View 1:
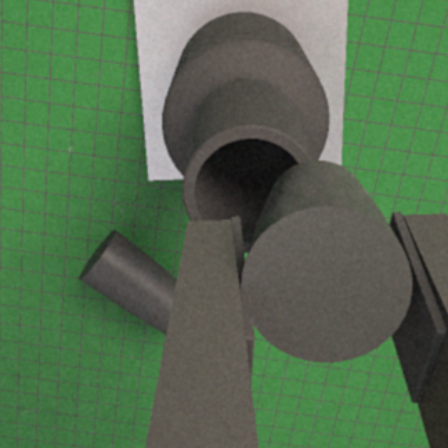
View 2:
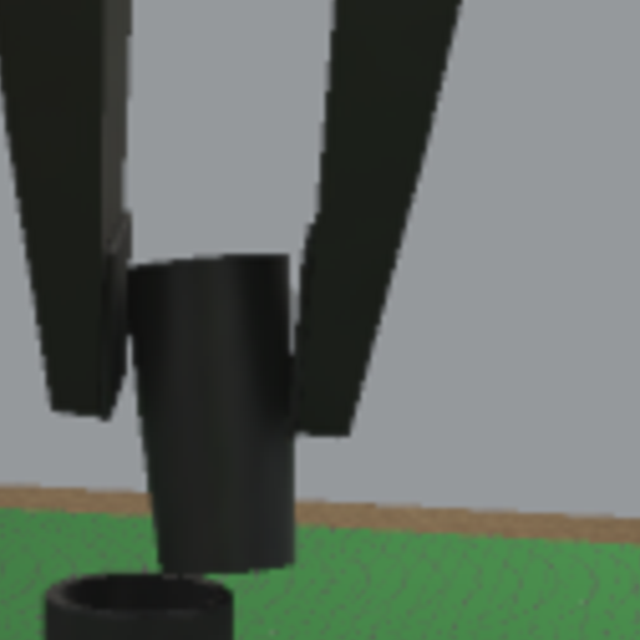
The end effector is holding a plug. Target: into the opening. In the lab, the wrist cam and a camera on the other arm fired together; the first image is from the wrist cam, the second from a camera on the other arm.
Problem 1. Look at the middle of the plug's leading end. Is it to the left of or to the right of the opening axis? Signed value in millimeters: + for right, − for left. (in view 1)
12
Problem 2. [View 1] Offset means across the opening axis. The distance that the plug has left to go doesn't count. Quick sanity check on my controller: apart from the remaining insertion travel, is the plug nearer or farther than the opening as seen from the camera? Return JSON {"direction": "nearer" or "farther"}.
{"direction": "farther"}
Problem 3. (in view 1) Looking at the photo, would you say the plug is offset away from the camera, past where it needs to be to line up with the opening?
Yes
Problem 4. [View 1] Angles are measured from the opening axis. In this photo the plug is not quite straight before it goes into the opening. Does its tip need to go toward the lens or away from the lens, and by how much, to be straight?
Toward the lens, 8°
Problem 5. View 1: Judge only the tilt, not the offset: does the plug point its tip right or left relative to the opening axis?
Right
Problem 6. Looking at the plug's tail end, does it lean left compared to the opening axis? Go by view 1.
Yes
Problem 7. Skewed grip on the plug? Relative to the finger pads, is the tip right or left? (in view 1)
Right
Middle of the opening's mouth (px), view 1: (250, 192)
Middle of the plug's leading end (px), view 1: (316, 208)
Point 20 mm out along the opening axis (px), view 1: (253, 235)
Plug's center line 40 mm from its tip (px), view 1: (324, 284)
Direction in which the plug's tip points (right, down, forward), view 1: [0.15, -0.31, 0.94]
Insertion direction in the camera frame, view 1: [0.06, -0.43, 0.90]
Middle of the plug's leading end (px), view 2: (227, 567)
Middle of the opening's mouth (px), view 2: (137, 592)
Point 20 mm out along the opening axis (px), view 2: (137, 448)
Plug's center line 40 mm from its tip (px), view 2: (206, 269)
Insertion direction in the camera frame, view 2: [0.02, 0.98, 0.19]
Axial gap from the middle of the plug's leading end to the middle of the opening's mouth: 4 mm
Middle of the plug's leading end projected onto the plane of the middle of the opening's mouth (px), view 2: (227, 598)
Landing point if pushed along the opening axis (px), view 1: (314, 199)
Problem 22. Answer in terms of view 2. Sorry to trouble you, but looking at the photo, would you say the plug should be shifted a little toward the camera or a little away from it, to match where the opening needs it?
away
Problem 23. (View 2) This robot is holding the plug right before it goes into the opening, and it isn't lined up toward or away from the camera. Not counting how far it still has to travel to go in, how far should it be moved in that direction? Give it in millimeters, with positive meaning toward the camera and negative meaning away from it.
-3 mm
